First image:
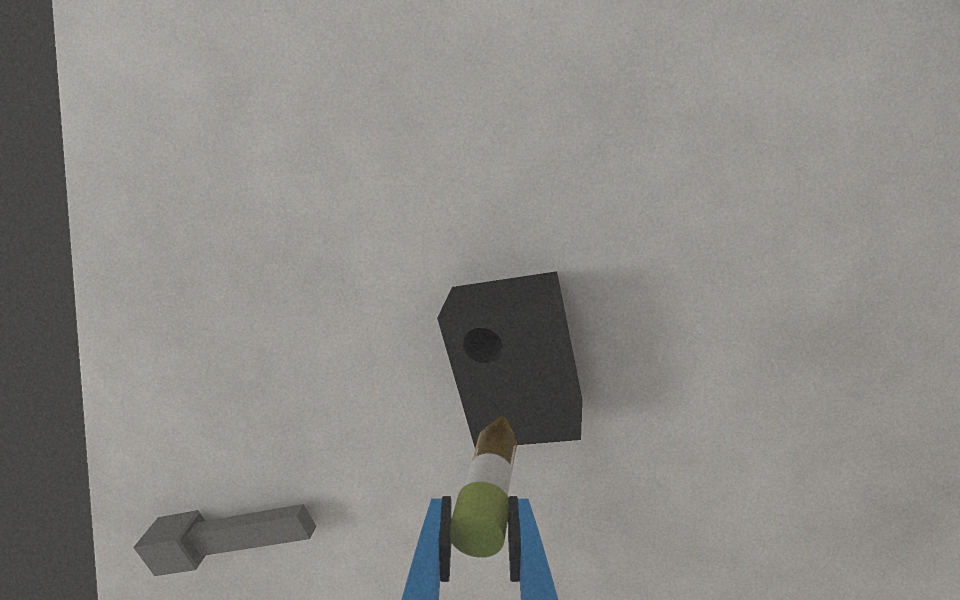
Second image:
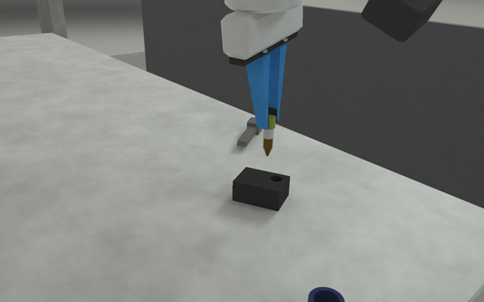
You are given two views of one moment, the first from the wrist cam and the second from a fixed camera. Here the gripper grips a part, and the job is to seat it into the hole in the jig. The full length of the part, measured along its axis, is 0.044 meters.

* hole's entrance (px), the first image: (482, 345)
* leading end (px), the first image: (502, 420)
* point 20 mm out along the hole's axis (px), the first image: (471, 379)
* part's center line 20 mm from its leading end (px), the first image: (491, 466)
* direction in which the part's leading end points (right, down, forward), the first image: [0.17, -0.44, 0.88]
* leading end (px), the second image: (267, 155)
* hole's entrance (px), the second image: (276, 178)
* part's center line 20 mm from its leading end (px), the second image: (268, 138)
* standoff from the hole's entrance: 29 mm
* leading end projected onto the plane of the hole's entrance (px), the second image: (266, 180)
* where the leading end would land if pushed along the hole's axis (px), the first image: (514, 365)

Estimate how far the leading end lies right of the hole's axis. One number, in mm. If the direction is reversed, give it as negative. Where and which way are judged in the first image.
12

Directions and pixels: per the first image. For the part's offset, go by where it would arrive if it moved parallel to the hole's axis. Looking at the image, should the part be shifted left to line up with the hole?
Yes

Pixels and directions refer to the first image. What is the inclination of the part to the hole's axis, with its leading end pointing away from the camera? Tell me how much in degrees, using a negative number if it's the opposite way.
0

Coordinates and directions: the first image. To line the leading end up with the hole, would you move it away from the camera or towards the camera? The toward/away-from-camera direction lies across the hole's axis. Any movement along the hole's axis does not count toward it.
towards

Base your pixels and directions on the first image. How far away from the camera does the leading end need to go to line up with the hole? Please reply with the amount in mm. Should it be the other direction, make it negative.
-4
